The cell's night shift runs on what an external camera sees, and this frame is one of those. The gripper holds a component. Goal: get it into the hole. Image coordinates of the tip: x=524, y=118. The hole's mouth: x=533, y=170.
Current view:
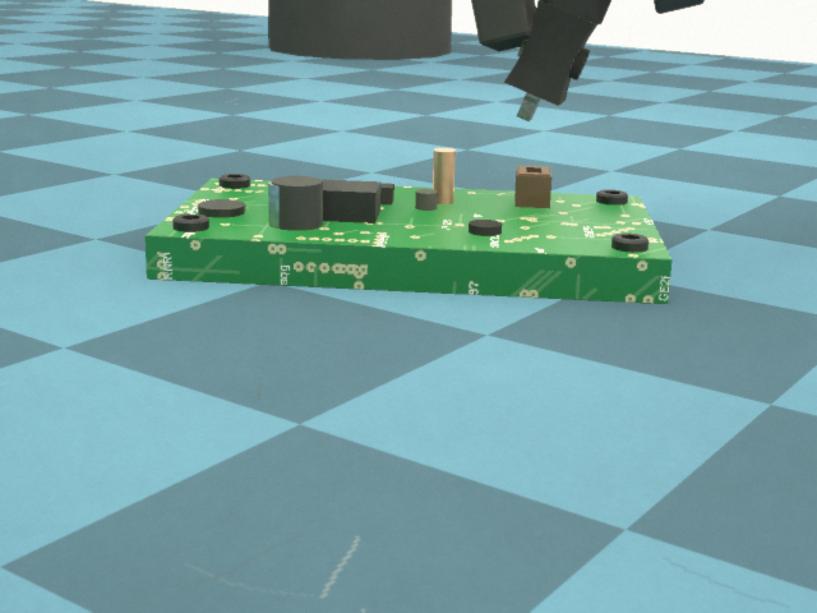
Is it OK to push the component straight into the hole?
Not yet. Swing the component's rear end 20° to the left, pivoting on its tip. Turn it 9° anticlockwise, as seen from its rear end. Shift the component 2.1 mm to the right and 4.0 mm further from the camera. Then slide it straight in.
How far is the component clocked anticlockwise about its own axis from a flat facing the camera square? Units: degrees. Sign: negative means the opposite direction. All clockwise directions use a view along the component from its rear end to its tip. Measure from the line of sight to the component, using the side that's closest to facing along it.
-5
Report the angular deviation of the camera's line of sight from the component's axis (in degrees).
82
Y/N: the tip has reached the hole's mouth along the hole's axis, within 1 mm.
no
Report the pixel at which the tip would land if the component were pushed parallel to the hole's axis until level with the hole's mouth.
x=520, y=174
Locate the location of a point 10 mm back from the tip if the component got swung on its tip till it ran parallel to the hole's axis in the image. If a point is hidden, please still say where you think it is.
x=527, y=55
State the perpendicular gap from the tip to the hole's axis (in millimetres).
4.5
